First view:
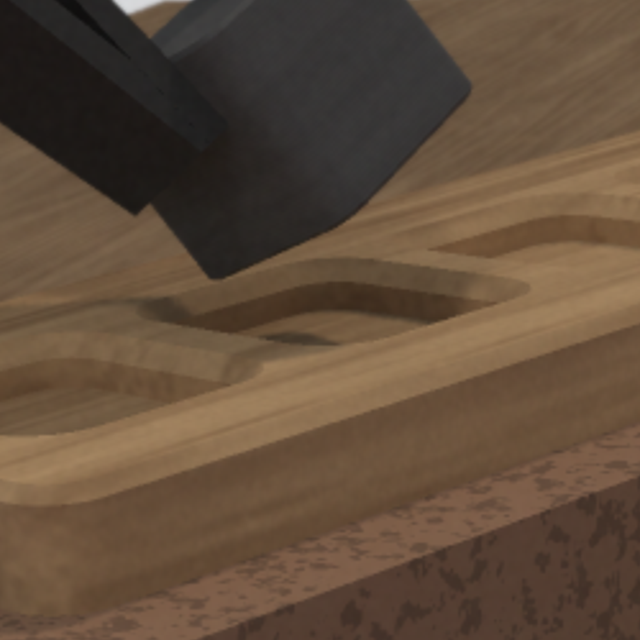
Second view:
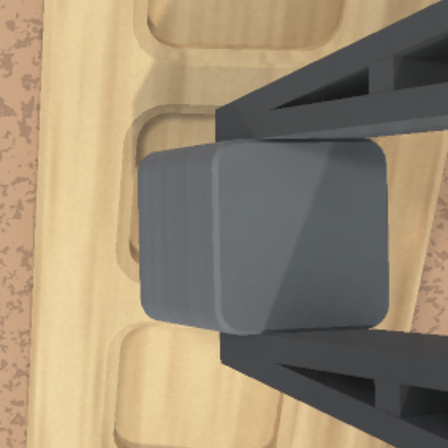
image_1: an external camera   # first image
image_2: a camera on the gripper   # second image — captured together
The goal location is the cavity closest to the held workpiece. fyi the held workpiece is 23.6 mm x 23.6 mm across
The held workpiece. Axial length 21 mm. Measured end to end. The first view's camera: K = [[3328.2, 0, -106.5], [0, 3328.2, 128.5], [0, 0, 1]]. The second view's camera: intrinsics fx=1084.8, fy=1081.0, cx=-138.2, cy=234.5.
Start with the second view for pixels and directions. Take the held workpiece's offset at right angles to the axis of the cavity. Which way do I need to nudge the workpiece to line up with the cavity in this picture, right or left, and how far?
Right, 2 mm
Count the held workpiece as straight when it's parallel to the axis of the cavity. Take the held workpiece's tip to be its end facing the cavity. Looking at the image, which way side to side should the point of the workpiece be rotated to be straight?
Right
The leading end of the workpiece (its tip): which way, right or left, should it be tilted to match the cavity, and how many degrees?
Right, 29°
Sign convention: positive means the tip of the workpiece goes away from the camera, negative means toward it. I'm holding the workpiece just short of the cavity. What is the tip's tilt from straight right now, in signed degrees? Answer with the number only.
18
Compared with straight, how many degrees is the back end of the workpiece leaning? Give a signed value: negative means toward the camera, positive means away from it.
-18°
